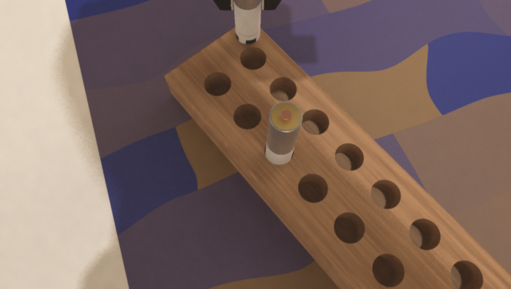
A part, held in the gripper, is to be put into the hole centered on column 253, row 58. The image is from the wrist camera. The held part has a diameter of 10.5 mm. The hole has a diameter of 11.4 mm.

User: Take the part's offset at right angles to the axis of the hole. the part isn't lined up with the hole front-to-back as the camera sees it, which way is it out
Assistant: back, away from the camera
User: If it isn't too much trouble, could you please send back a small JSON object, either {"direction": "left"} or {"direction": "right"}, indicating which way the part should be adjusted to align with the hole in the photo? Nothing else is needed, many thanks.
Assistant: {"direction": "right"}
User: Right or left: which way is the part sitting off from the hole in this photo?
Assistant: left
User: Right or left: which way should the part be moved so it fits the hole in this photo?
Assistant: right
